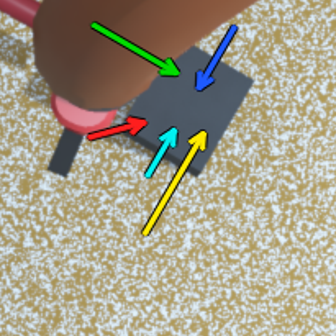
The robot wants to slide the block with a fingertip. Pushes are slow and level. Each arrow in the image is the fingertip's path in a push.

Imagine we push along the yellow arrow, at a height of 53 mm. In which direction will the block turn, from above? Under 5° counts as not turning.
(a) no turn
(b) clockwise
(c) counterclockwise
c
